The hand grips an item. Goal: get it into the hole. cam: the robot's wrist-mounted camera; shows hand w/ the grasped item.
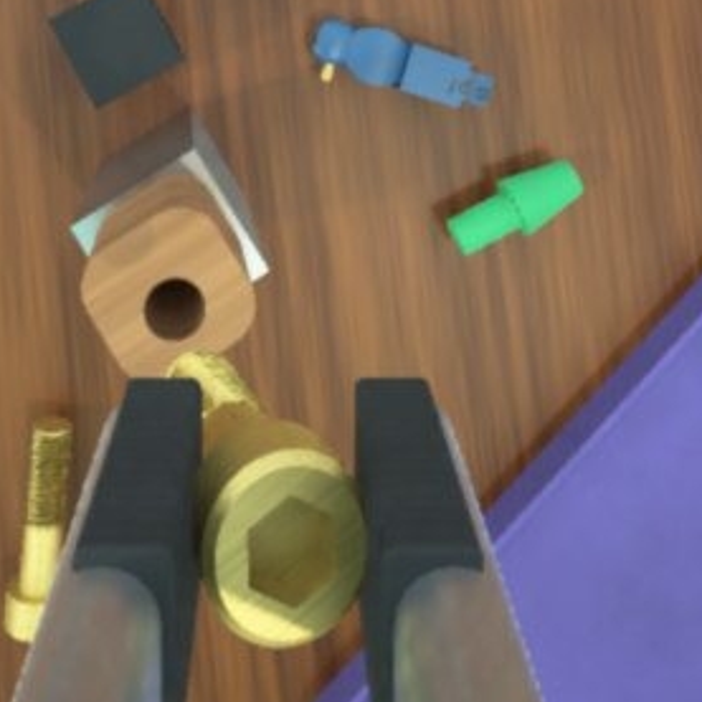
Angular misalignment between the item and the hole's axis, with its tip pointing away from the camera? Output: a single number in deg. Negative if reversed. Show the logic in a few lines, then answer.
Tip at [198, 387]
50 mm back along its center line: [274, 520]
If it were straight, that would be at [209, 578]
The difference has a component of 47.5 px nearer to the camera
At about 9.56 px/mm, that's 47.5 / 9.56 = 5.0 mm
Its rear end leans asin(5.0 / 50) = 6° that way, so its tip points further from the camera
So: 6
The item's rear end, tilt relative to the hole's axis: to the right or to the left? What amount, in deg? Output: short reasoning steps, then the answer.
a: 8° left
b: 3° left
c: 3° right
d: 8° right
Tip at [198, 387]
50 mm back along its center line: [274, 520]
If it were straight, that would be at [209, 578]
The difference has a component of 67.0 px to the right
At about 9.17 px/mm, that's 67.0 / 9.17 = 7.3 mm
Its rear end leans asin(7.3 / 50) = 8° that way, so its tip points to the left
So: d
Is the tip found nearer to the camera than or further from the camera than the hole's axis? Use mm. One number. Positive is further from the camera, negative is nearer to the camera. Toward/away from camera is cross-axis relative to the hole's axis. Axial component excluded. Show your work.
Tip at [198, 387], hole at [174, 309]
Gap along the axis ≈ 41.3 mm
Pushed straight in, it lands at [194, 303]
Its miss has a component of 4.7 px nearer to the camera
Scale that way ≈ 5.1 px/mm
Offset = 4.7 / 5.1 = 0.9 mm
So: -0.9
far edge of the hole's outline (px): [175, 341]
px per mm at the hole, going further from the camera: 5.1
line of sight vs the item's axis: 18°
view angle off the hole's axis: 18°
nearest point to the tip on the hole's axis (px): [174, 395]
